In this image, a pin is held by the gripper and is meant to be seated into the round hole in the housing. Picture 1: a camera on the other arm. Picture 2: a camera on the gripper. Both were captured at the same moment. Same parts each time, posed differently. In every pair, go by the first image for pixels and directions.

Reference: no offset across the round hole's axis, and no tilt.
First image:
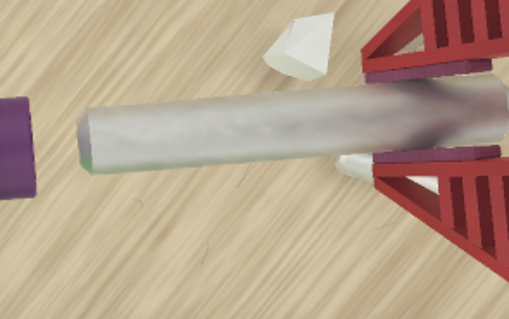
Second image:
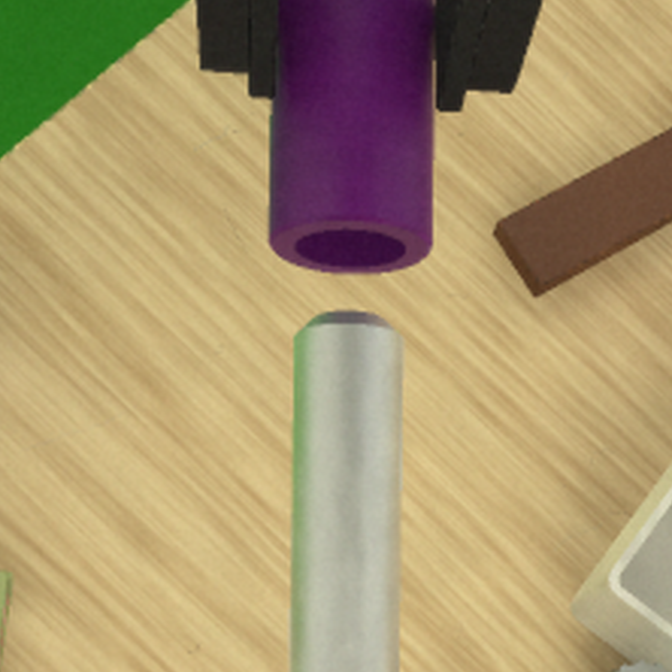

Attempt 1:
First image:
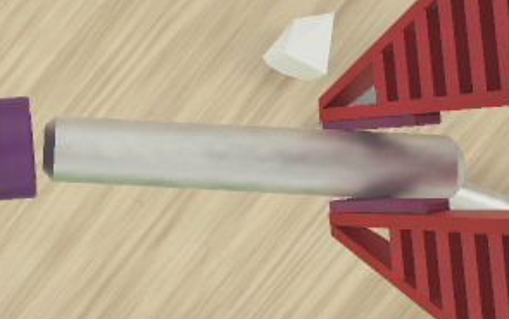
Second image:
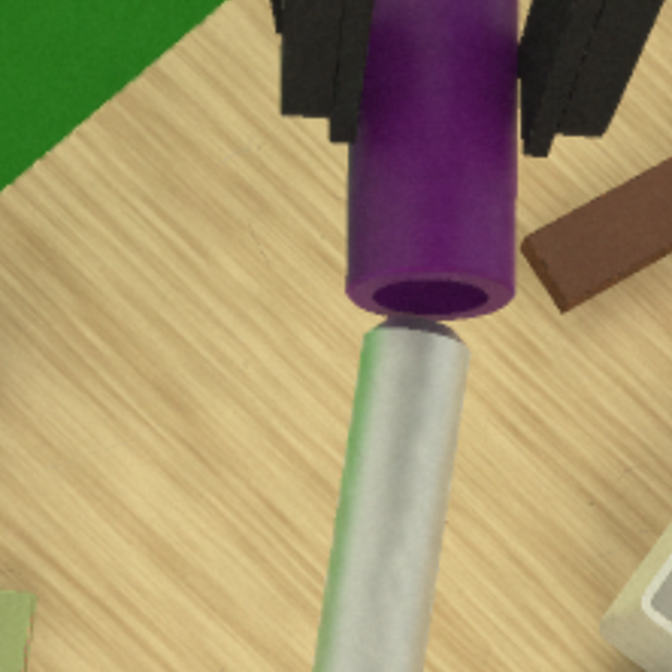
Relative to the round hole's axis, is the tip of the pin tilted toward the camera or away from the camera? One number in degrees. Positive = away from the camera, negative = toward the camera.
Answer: 0
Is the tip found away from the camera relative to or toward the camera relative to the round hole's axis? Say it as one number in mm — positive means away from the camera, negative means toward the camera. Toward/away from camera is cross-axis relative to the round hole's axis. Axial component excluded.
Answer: 4.7
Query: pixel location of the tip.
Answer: (43, 148)
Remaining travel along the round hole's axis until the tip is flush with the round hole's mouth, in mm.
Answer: 1.6 mm

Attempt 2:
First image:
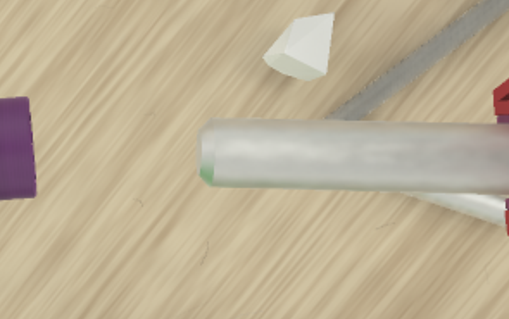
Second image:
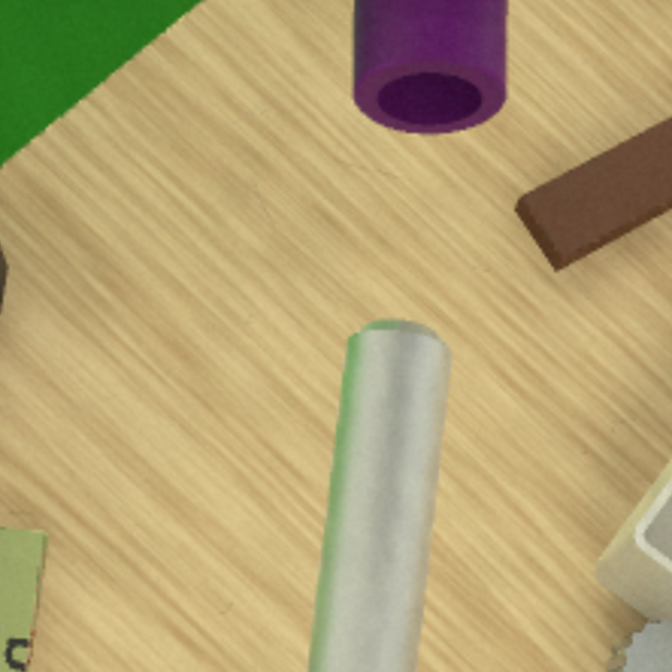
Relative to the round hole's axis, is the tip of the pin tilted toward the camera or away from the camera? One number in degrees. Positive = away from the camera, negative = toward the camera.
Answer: 1
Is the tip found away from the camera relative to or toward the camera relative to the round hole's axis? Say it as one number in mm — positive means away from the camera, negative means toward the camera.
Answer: -2.1
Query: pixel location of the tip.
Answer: (198, 152)
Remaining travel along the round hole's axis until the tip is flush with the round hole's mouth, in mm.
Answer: 24.9 mm

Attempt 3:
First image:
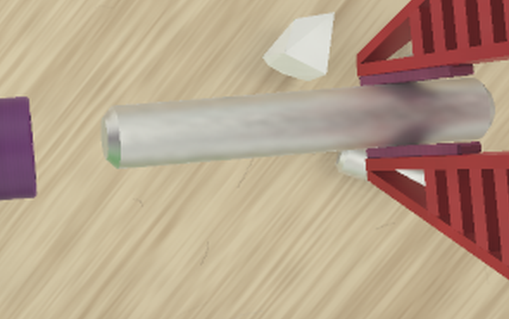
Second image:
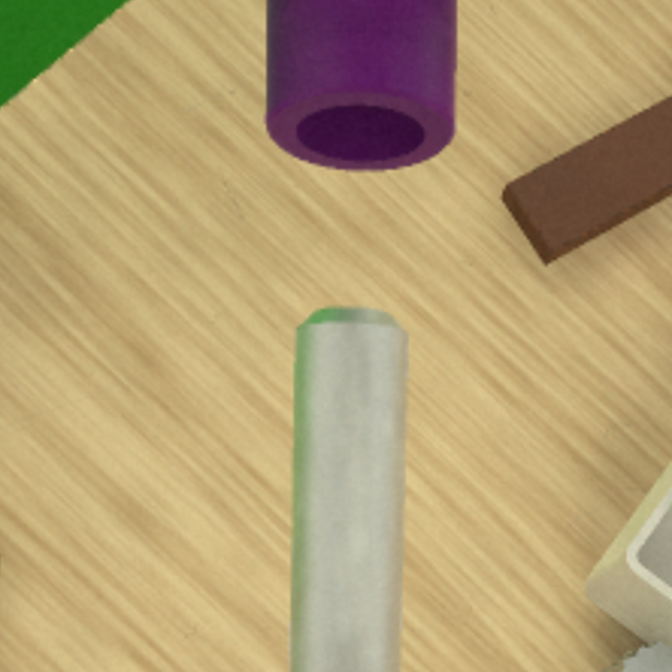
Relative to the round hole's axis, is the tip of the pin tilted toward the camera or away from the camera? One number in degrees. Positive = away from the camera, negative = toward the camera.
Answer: -6
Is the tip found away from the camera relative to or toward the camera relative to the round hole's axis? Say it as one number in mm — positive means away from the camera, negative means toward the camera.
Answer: 11.6
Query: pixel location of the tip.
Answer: (104, 138)
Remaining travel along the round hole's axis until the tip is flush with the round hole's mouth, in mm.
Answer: 11.7 mm

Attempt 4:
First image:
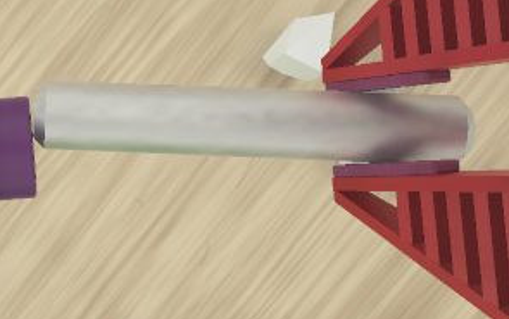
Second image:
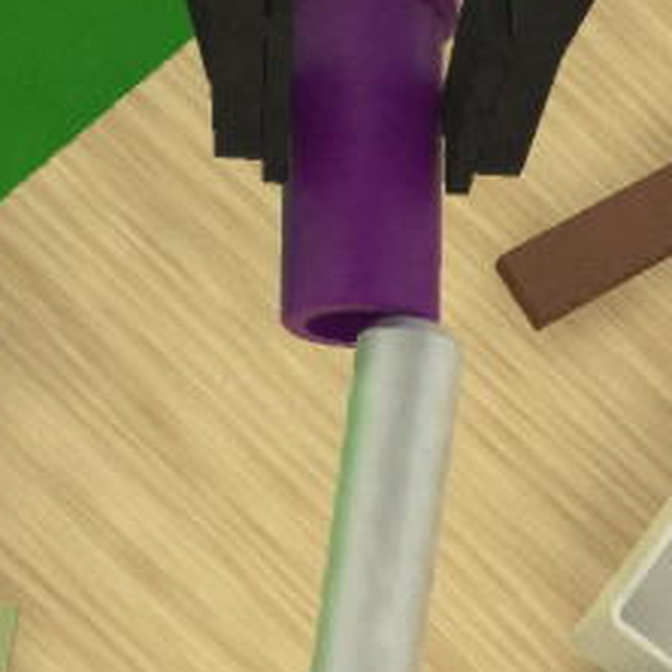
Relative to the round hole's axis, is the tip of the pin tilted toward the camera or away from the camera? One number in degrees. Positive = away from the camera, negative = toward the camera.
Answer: 0
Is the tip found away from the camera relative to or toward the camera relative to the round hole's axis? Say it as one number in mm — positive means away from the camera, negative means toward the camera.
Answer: -2.5
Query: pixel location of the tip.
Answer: (34, 113)
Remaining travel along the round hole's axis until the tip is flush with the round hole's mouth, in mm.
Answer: 0.6 mm

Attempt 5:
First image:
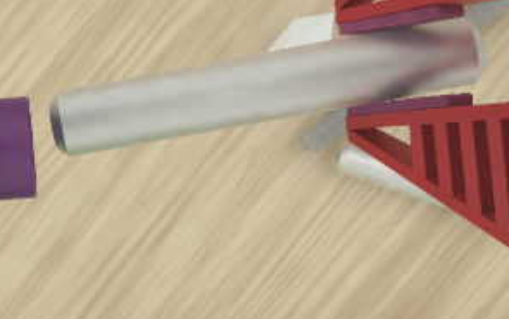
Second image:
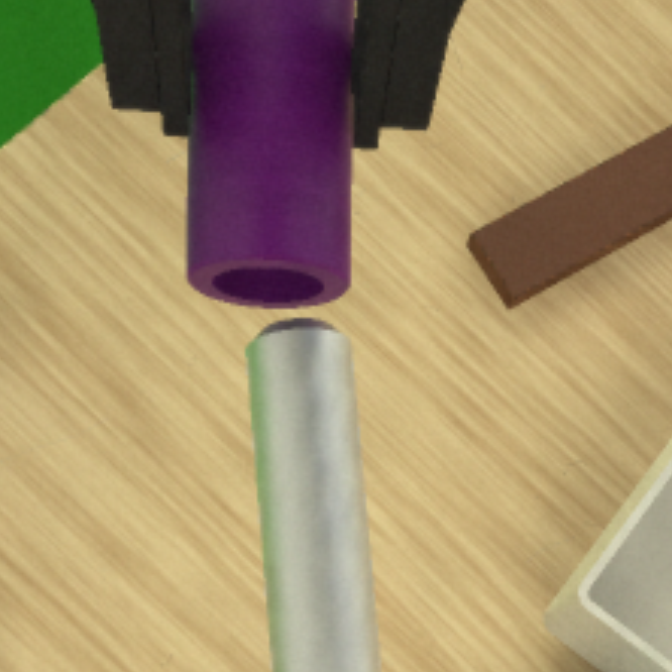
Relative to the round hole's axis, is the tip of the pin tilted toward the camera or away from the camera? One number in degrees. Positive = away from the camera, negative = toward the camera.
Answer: 5
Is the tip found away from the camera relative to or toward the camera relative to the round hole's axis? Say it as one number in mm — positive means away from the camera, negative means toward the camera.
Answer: 3.3
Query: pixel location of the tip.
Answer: (53, 126)
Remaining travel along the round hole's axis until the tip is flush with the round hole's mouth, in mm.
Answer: 3.4 mm
